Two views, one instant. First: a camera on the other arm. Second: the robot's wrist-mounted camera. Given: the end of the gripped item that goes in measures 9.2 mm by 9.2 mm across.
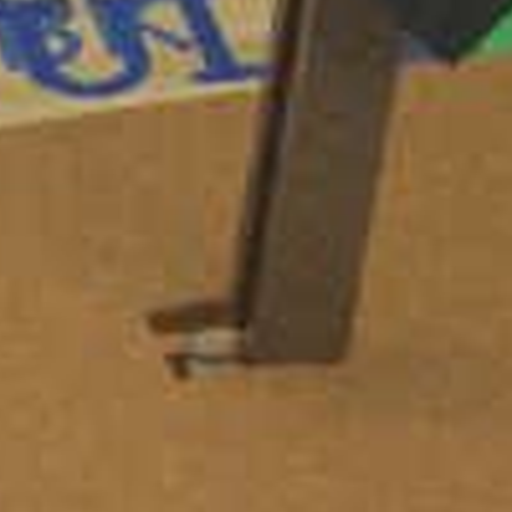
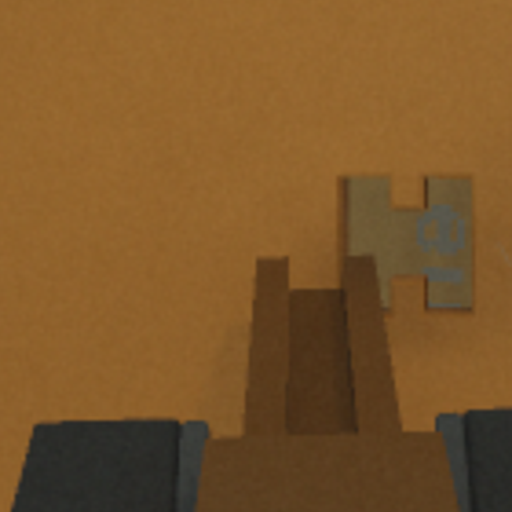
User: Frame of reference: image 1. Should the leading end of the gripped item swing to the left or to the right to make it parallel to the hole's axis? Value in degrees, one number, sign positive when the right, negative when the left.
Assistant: 4

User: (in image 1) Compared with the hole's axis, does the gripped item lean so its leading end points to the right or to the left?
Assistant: Left

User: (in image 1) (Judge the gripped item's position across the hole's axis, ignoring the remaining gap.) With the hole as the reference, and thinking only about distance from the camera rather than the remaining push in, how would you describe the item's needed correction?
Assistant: Further from the camera

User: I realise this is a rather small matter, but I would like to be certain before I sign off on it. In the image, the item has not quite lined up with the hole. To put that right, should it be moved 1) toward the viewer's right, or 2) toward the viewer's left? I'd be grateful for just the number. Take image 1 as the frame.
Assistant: 2

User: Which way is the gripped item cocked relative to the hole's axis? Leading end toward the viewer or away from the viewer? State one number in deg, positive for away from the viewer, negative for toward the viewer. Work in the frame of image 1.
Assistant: -13

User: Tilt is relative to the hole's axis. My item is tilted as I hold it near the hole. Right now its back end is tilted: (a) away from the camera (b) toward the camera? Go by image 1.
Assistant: a

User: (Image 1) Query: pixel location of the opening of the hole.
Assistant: (211, 334)

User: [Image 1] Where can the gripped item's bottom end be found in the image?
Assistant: (284, 341)

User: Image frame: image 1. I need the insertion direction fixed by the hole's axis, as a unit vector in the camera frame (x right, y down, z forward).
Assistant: [-0.01, 0.78, 0.62]

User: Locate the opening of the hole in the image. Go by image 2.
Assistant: (405, 245)

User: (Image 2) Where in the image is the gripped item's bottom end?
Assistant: (315, 314)

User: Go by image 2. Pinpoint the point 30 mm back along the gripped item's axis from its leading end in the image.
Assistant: (320, 442)

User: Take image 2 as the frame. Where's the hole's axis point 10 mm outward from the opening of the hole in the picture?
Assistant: (389, 256)

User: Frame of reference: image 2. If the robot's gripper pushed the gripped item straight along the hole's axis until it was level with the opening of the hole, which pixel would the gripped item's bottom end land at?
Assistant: (322, 309)

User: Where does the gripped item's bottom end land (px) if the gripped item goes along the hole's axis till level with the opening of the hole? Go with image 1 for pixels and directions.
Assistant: (282, 369)
